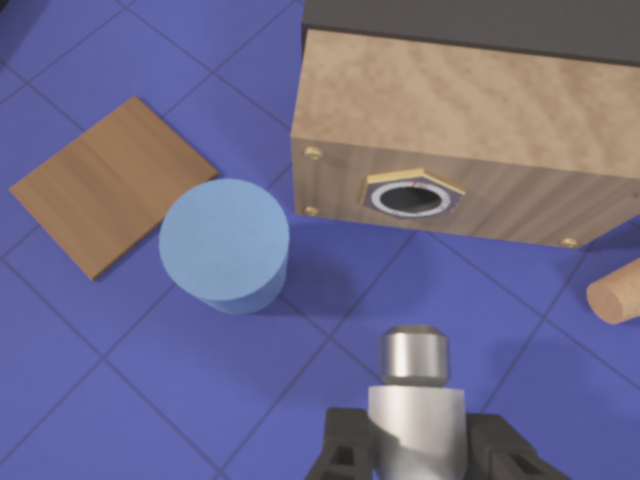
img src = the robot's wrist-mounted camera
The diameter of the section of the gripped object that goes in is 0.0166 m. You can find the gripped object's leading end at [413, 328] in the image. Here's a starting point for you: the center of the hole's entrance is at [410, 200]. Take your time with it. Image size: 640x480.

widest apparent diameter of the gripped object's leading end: 49 px
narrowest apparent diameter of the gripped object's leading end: 8 px
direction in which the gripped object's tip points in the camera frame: [0.04, -0.94, 0.34]
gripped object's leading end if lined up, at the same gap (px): [402, 329]
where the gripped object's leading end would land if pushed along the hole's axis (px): [420, 197]

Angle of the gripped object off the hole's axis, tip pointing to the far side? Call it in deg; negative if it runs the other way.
-1

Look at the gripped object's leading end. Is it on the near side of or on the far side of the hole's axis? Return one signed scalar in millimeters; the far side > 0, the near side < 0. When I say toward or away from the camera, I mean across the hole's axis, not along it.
-2.2

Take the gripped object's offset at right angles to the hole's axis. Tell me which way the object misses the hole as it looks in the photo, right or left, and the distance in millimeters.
Right, 2.6 millimeters

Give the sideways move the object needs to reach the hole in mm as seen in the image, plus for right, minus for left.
-2.6 mm
